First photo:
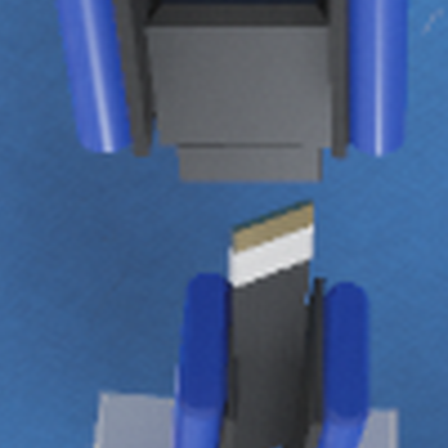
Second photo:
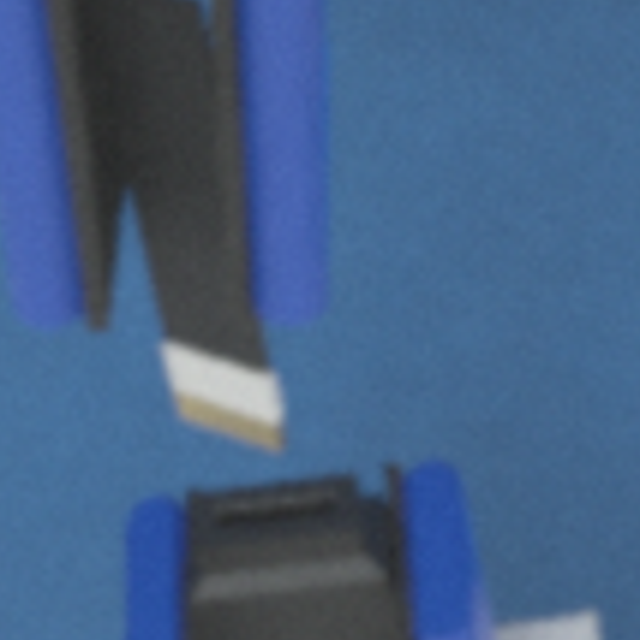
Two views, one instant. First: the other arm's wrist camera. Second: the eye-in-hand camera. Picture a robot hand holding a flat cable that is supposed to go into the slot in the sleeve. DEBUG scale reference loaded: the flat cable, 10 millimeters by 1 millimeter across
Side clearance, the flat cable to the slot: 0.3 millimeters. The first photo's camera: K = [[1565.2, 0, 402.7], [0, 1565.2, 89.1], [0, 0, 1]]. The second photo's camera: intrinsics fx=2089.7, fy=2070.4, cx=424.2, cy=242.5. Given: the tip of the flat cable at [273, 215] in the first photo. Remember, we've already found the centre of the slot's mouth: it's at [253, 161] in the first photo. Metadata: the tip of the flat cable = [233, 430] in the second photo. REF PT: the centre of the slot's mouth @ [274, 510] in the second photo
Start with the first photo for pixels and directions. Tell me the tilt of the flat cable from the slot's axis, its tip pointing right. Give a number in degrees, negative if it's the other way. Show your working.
Tip at [273, 215]
30 mm back along its center line: [268, 364]
If it were straight, that would be at [282, 381]
The difference has a component of 13.1 px left
At about 7.89 px/mm, that's 13.1 / 7.89 = 1.7 mm
Its rear end leans asin(1.7 / 30) = 3° that way, so its tip points right
Final answer: 3

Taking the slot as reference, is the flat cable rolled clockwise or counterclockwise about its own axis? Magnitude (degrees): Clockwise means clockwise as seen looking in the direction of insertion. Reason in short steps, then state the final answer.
Across its tip, its midline runs from [233, 230] to [312, 200]
Matched to the slot, that would run from [229, 212] to [317, 217]
So it's rolled about 29° clockwise
Final answer: clockwise, 29°

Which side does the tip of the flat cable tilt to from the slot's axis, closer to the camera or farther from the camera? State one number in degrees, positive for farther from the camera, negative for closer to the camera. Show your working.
Tip at [273, 215]
30 mm back along its center line: [268, 364]
If it were straight, that would be at [282, 381]
The difference has a component of 16.7 px farther from the camera
At about 6.22 px/mm, that's 16.7 / 6.22 = 2.7 mm
Its rear end leans asin(2.7 / 30) = 5° that way, so its tip points closer to the camera
Final answer: -5

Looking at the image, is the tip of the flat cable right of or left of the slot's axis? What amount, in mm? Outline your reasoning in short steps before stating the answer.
Tip at [273, 215], slot at [253, 161]
Gap along the axis ≈ 10.5 mm
Pushed straight in, it lands at [269, 147]
Its miss has a component of 17.2 px right
Scale that way ≈ 9.2 px/mm
Offset = 17.2 / 9.2 = 1.9 mm
Final answer: right, 1.9 mm

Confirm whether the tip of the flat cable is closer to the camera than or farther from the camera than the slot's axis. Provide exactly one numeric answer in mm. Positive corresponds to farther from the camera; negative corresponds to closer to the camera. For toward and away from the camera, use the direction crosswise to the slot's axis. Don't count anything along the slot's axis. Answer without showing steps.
2.0

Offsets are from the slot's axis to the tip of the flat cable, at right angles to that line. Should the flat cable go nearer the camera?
Yes

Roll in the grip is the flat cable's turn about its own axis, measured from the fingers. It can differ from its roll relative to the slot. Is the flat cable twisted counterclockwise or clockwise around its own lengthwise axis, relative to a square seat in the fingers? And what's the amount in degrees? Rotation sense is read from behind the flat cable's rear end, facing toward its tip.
clockwise, 27°
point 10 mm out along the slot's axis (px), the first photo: [257, 225]
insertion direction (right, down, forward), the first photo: [0.02, -0.75, -0.66]
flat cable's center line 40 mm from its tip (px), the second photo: [161, 96]
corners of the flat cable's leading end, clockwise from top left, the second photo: [187, 408], [286, 443], [281, 452], [181, 416]
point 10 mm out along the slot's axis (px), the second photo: [253, 452]
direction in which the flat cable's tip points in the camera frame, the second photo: [0.06, 0.68, 0.73]
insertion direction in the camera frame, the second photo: [0.12, 0.61, 0.78]
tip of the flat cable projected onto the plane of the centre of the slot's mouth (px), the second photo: [256, 492]

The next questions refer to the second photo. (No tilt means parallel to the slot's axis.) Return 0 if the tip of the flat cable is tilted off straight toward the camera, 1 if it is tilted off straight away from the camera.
0

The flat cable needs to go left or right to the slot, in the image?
Right

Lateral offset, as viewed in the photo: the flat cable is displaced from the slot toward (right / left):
Left

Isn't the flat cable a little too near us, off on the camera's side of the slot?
No

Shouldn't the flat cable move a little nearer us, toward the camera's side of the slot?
Yes
